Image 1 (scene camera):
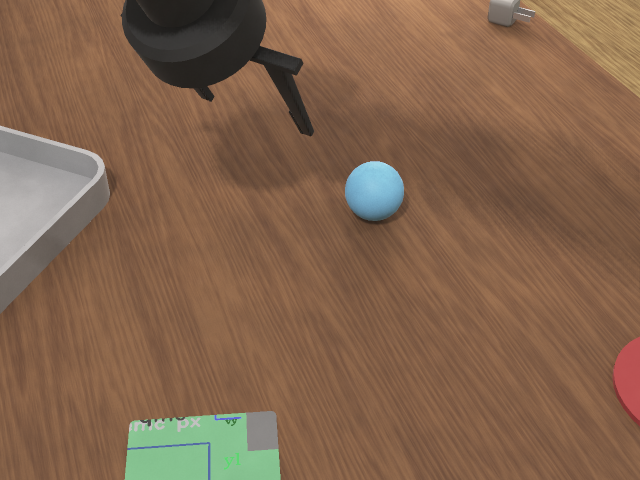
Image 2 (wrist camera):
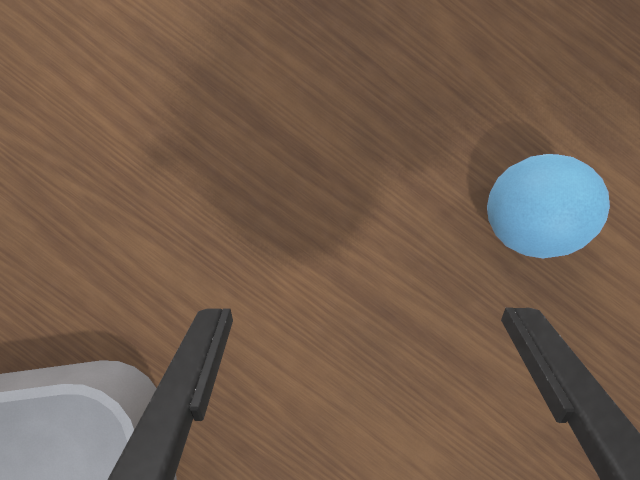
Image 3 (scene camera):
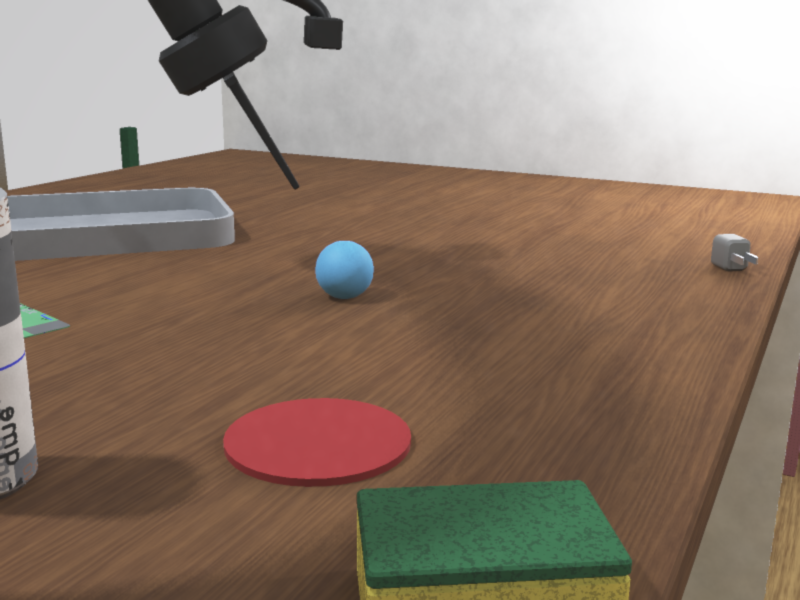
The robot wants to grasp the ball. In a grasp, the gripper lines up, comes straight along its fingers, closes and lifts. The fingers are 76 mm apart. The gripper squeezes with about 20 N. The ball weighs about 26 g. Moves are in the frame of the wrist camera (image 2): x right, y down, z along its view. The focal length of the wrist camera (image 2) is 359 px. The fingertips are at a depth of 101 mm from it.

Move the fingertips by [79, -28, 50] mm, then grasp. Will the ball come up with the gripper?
Yes.

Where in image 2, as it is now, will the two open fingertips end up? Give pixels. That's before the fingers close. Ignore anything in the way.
[448, 223] and [631, 221]
